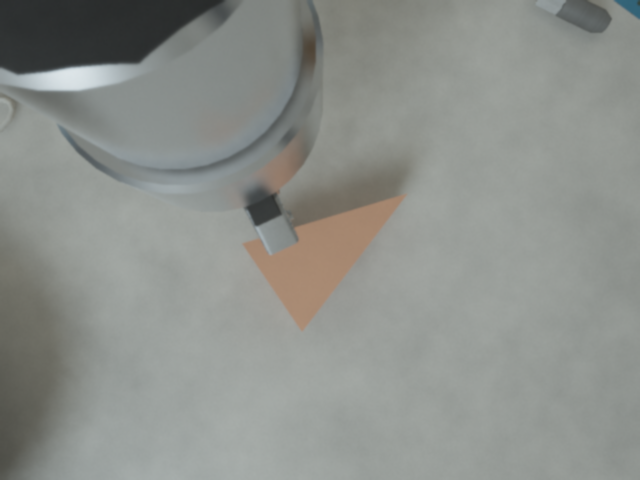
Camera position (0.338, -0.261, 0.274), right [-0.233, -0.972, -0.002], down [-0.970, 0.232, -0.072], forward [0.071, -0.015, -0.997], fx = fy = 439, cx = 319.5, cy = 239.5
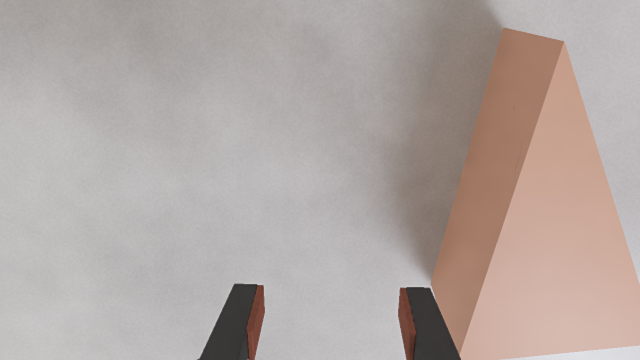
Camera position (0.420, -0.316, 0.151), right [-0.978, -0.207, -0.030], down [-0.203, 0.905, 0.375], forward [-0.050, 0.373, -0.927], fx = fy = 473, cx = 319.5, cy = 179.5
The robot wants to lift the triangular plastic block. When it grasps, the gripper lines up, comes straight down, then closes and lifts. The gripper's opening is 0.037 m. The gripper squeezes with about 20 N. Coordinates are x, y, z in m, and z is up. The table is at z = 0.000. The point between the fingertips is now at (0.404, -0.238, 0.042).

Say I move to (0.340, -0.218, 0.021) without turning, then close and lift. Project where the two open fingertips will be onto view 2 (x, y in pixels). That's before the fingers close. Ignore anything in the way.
(448, 343) and (557, 345)

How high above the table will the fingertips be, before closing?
0.021 m

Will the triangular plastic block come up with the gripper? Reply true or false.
false

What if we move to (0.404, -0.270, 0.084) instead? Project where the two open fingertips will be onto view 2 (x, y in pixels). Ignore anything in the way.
(260, 299) and (480, 303)
